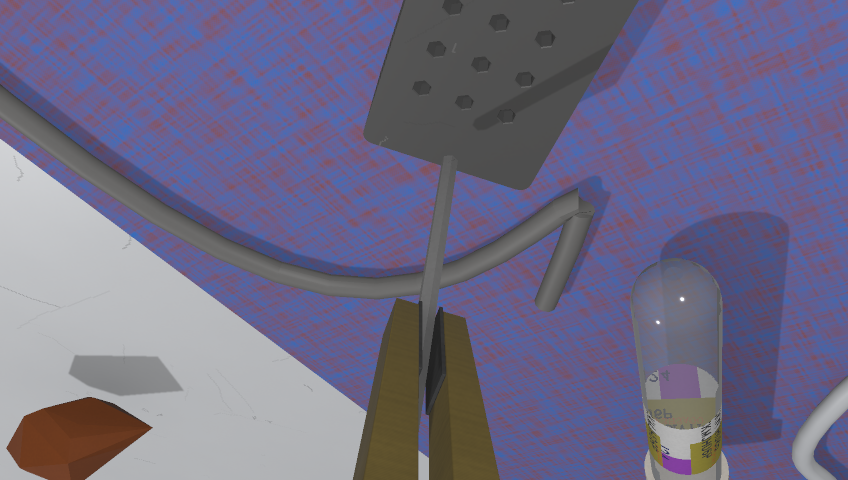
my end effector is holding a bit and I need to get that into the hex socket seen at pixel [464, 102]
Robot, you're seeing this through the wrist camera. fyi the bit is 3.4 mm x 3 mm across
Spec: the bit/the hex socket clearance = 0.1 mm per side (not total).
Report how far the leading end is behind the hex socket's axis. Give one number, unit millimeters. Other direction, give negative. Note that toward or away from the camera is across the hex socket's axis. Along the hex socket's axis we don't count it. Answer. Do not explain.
9.8
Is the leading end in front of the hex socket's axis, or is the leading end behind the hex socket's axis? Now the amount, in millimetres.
9.8 mm behind
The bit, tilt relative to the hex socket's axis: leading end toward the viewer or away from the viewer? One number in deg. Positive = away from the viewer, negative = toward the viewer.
0
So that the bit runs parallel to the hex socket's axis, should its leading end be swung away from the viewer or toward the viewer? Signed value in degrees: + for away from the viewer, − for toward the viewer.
0
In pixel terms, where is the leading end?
(449, 160)
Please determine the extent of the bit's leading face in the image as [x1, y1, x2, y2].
[442, 154, 457, 166]
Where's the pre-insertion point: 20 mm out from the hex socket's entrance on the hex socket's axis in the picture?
(454, 168)
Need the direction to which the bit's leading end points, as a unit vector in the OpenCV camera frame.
[0.12, -0.73, 0.67]
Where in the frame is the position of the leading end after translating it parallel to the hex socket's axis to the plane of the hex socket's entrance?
(453, 139)
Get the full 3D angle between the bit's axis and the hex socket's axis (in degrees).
0
